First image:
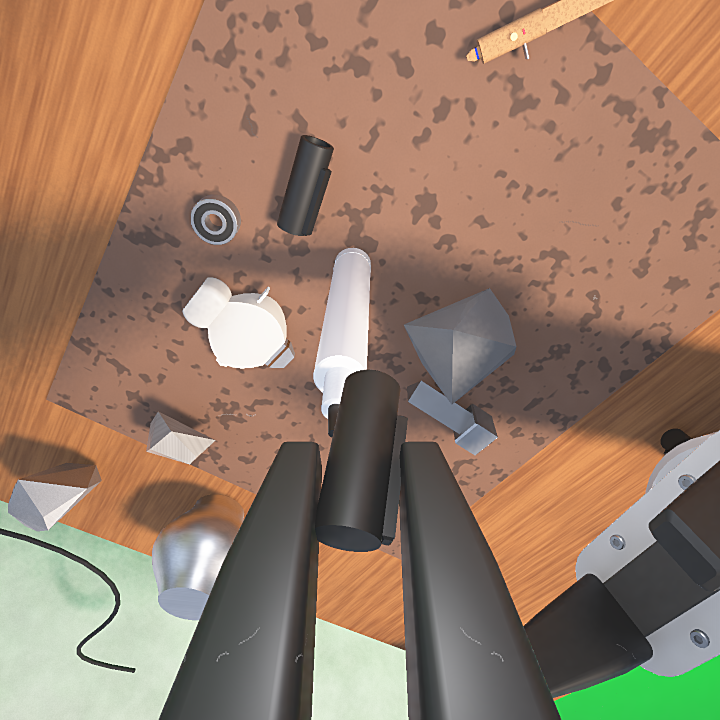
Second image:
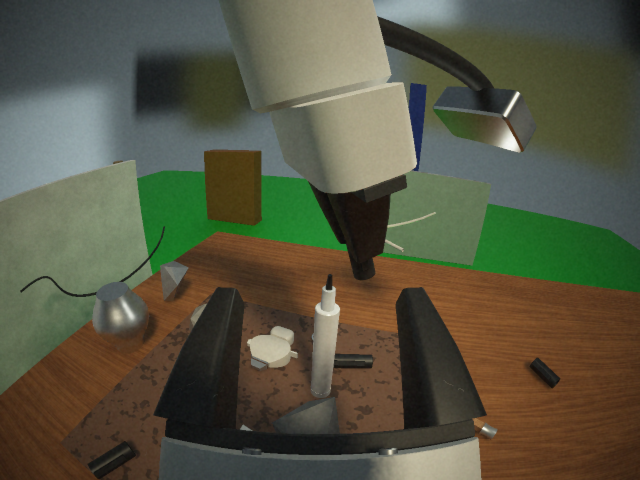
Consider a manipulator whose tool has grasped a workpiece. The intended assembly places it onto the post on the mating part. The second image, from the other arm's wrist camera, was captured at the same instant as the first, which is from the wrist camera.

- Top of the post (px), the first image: [333, 433]
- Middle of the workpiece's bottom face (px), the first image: [372, 386]
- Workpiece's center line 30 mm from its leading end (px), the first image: [351, 505]
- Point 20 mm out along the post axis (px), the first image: [326, 492]
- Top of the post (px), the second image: [330, 275]
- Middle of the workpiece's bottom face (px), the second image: [364, 274]
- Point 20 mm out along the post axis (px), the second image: [332, 245]
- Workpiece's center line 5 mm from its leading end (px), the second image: [363, 267]
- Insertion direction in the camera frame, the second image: [-0.05, 0.92, 0.39]
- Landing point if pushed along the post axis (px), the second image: [364, 279]
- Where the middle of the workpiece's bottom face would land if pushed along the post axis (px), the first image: [372, 378]
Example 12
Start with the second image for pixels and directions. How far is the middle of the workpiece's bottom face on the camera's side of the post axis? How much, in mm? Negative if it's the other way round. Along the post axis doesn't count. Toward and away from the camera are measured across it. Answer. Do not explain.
0.8
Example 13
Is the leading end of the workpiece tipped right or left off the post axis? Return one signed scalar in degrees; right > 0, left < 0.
18
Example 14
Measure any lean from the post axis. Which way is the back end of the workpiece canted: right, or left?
It's canted left.
